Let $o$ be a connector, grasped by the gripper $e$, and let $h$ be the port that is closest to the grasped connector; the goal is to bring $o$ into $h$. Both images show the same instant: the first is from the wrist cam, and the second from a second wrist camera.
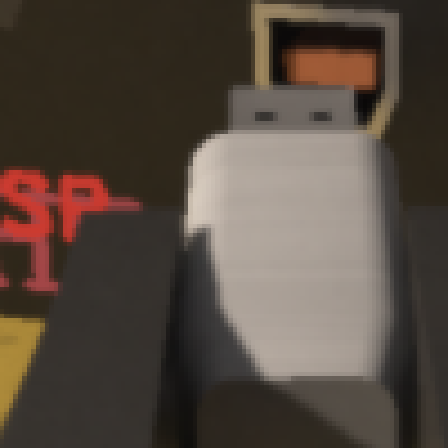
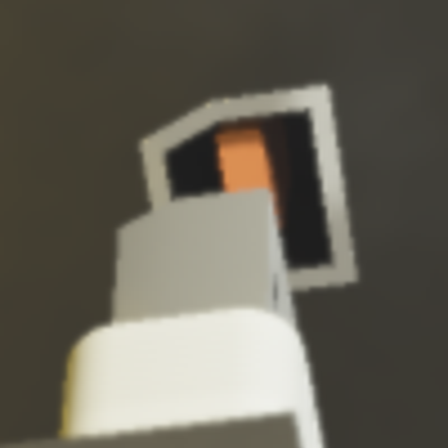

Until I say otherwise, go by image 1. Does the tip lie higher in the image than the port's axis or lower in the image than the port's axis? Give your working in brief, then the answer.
Tip at [293, 137], port at [326, 74]
Gap along the axis ≈ 8.9 mm
Pushed straight in, it lands at [327, 92]
Its miss has a component of 18.0 px toward the bottom of the picture
Scale that way ≈ 13.49 px/mm
Offset = 18.0 / 13.49 = 1.3 mm
Final answer: lower

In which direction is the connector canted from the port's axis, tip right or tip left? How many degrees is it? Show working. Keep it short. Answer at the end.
Tip at [293, 137]
30 mm back along its center line: [295, 328]
If it were straight, that would be at [150, 328]
The difference has a component of 139.8 px right
At about 17.1 px/mm, that's 139.8 / 17.1 = 8.2 mm
Its tail end leans asin(8.2 / 30) = 16° that way, so its tip points left
Final answer: 16° left
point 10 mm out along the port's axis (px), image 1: [287, 125]
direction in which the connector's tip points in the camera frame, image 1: [0.00, -0.37, 0.93]
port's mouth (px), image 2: [247, 197]
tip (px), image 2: [206, 263]
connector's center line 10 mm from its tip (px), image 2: [201, 394]
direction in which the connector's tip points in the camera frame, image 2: [0.04, -0.66, 0.75]
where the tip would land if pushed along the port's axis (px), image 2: [221, 201]

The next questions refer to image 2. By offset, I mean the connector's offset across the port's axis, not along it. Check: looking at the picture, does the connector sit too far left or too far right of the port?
Too far left

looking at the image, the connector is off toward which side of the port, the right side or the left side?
the left side
